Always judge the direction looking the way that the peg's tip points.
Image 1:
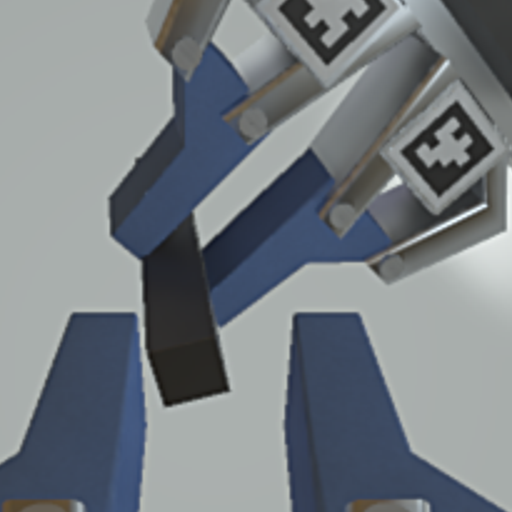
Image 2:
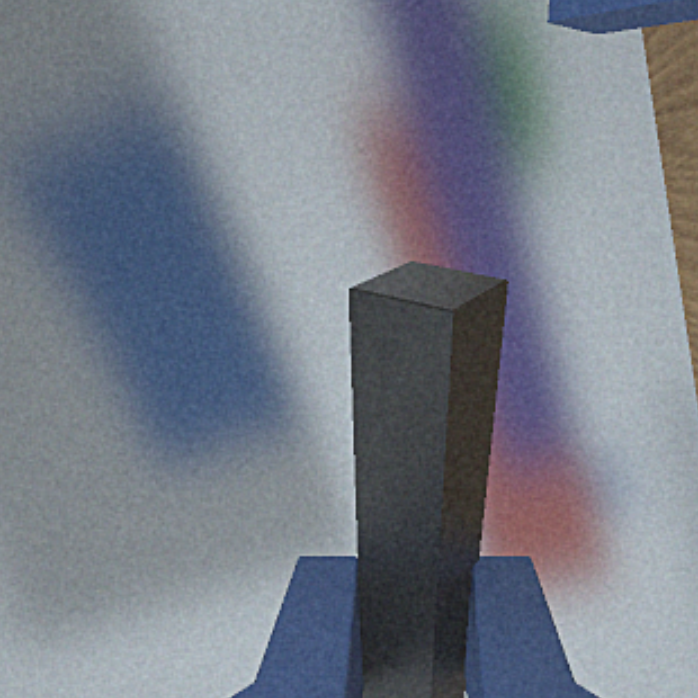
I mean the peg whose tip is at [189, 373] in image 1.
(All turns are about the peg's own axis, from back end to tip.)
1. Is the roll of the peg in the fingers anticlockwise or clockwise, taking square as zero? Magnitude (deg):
Anticlockwise, 31°

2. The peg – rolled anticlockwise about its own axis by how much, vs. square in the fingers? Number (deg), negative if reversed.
31
